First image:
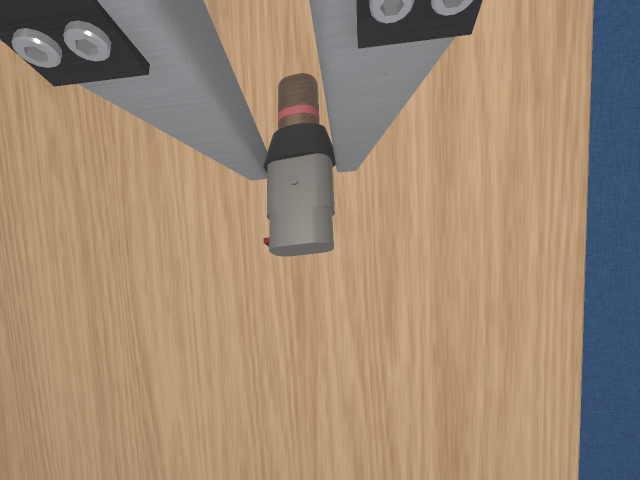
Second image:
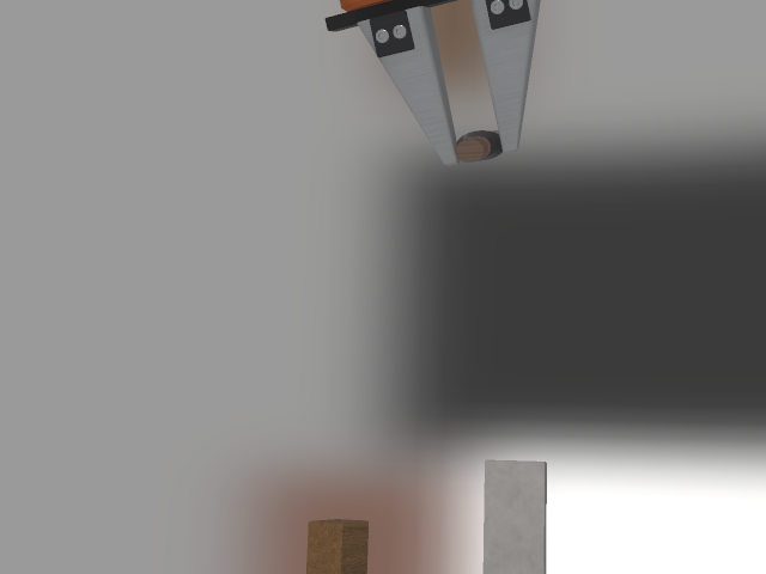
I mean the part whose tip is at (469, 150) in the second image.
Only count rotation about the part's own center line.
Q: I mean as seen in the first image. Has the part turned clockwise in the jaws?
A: No

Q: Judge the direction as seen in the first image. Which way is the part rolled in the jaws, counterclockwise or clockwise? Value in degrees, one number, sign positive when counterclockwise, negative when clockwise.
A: 9

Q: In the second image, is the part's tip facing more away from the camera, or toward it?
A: Toward
